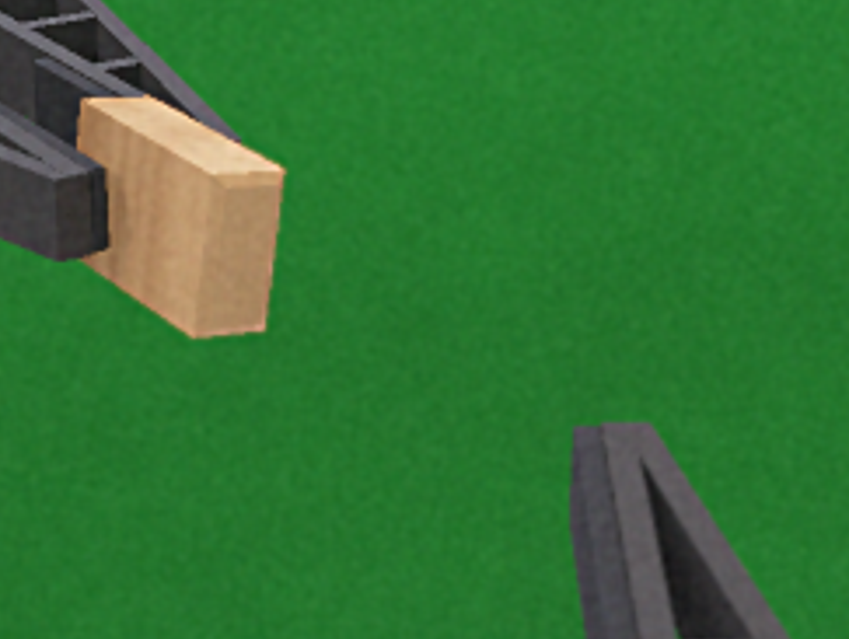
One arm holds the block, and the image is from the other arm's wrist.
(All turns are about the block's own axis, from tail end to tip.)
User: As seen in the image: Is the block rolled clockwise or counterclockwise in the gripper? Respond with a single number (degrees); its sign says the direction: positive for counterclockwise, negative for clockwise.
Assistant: -9

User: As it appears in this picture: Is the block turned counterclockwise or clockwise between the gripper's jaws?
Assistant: clockwise

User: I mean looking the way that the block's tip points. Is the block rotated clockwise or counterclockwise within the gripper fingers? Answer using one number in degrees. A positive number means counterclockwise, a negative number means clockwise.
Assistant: 9
